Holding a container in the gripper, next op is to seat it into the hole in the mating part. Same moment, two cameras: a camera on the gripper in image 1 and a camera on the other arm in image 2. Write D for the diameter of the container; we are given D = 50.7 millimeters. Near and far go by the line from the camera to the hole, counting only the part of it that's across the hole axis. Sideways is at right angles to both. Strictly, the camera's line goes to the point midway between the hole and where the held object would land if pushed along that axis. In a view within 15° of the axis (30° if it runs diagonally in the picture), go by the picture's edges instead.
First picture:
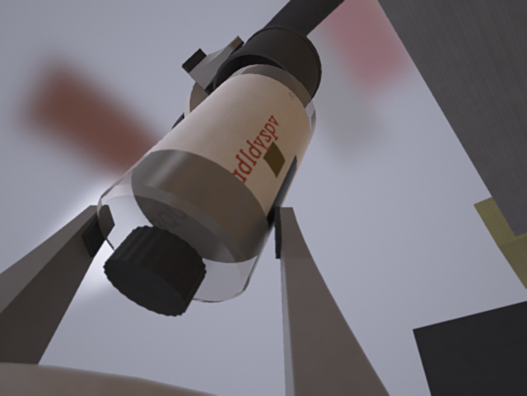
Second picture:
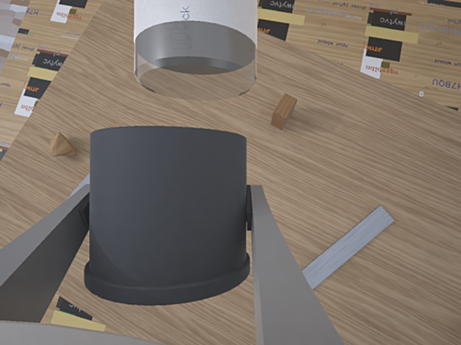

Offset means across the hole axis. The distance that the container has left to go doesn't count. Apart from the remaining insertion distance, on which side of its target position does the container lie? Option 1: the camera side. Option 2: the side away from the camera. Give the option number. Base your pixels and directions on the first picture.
1
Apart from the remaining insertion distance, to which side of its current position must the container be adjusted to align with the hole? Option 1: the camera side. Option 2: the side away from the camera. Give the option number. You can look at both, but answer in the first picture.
2
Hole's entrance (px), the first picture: [255, 101]
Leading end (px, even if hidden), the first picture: [267, 114]
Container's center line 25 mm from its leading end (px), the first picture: [249, 139]
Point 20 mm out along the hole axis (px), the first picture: [243, 116]
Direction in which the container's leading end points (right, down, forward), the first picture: [0.33, -0.64, 0.70]
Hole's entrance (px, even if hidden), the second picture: [172, 138]
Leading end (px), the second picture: [197, 86]
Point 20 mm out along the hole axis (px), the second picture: [173, 84]
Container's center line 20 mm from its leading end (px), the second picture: [197, 39]
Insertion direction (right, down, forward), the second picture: [0.00, 1.00, 0.00]
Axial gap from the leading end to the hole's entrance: 24.1 mm
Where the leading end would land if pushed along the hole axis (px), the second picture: [196, 142]
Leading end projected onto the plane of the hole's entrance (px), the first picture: [280, 95]
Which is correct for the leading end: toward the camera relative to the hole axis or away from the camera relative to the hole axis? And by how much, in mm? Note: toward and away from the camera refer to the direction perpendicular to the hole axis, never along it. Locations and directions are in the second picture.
Away, 13.0 mm
